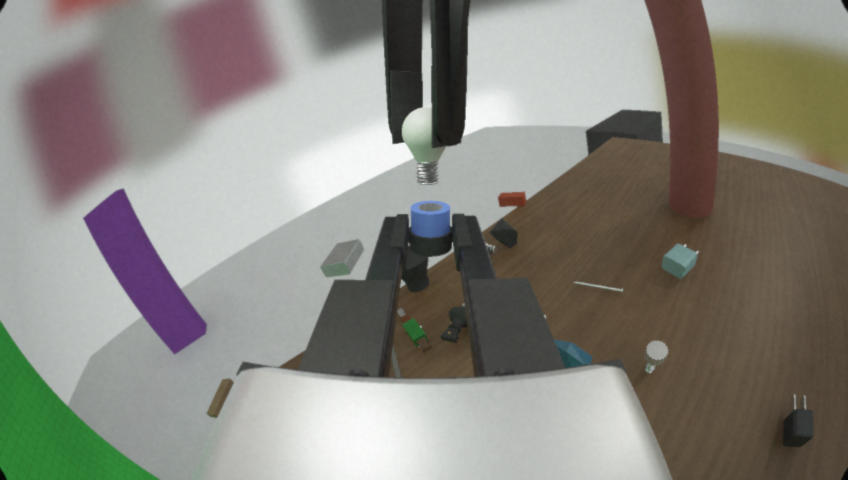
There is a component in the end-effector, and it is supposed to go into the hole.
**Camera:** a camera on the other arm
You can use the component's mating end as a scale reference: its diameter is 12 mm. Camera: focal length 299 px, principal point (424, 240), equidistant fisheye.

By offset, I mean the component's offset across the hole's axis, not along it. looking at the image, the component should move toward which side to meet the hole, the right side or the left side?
the right side
